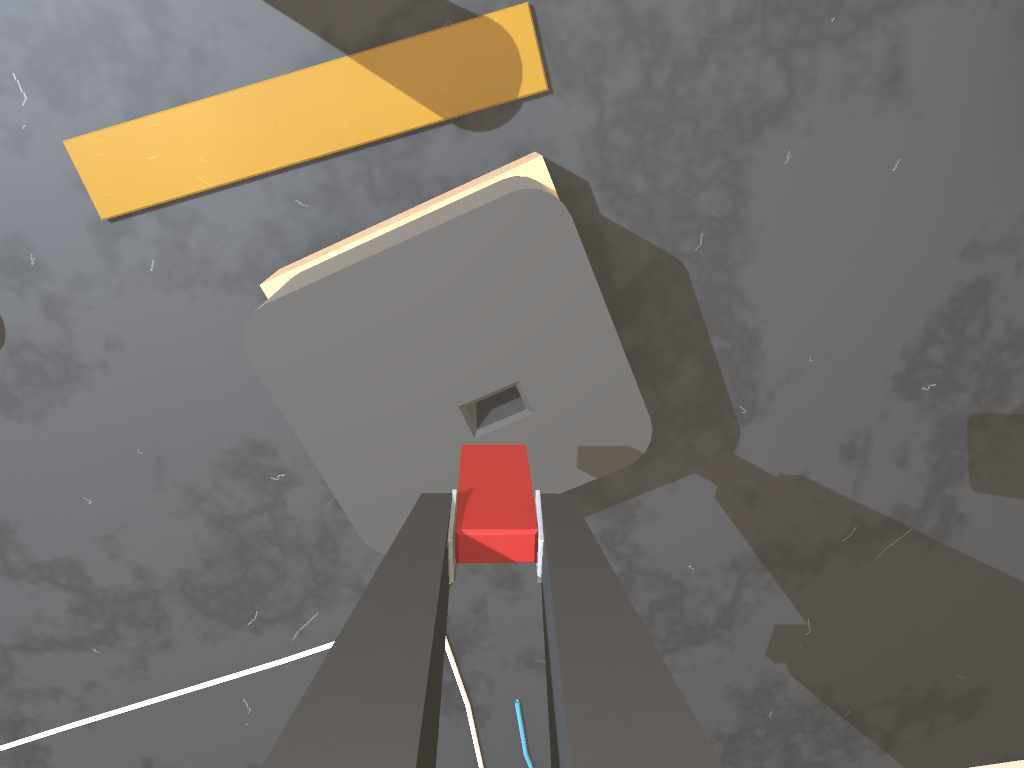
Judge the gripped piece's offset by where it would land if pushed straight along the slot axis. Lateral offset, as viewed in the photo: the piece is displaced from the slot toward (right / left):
Left

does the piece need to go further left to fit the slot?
no

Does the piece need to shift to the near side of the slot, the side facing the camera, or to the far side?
far

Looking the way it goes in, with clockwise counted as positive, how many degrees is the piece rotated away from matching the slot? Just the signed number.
+25

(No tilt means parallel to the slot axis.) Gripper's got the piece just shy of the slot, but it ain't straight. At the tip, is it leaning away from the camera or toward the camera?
Away
